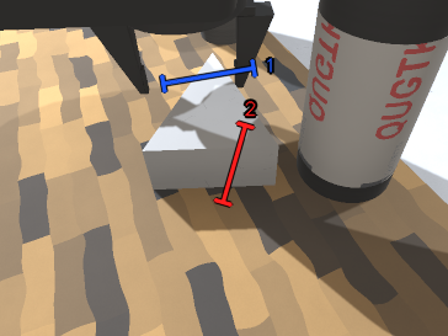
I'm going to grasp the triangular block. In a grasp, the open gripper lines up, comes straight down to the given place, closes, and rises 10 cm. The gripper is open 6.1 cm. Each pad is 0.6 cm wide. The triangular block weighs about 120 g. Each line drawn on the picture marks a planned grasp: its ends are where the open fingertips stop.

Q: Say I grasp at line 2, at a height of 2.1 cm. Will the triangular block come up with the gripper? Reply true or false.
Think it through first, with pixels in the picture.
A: Open fingertips: [223, 202] and [245, 125]
Way in: a finger hits the triangular block at [242, 107].
Answer: false
